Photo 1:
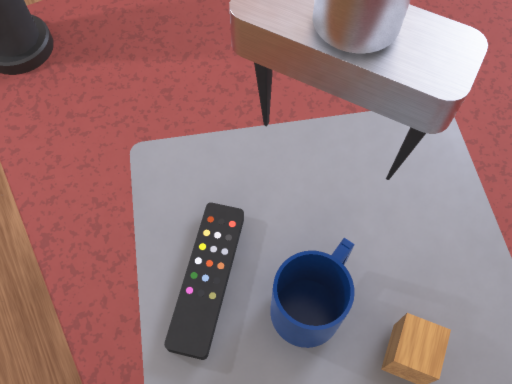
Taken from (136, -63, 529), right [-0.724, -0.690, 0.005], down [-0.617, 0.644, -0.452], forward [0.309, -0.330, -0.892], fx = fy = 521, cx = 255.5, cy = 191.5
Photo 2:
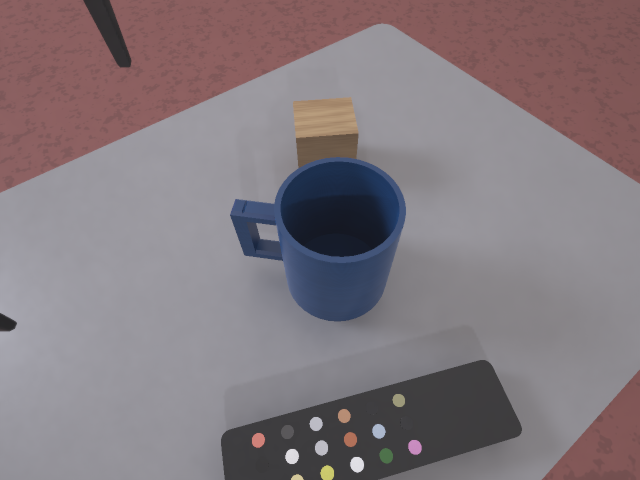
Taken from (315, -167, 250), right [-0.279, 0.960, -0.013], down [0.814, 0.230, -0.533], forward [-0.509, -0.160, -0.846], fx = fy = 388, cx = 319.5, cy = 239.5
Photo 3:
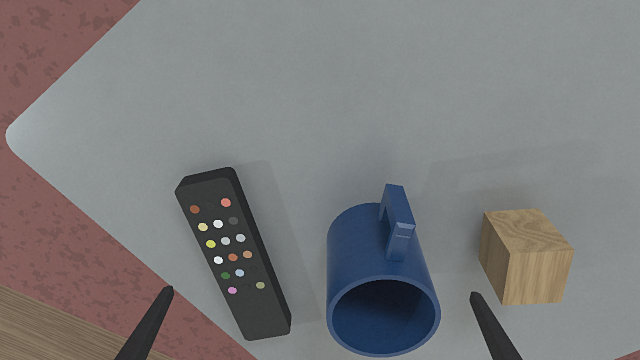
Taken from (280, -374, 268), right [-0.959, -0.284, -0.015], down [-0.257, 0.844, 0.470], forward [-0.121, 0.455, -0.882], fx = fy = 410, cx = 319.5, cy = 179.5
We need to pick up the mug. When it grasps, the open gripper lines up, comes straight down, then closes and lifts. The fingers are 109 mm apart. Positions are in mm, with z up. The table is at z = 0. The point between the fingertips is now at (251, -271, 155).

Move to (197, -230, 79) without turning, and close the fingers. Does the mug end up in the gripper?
No

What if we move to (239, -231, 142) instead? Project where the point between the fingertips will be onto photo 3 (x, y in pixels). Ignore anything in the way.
(321, 343)

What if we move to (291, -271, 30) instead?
(262, 136)
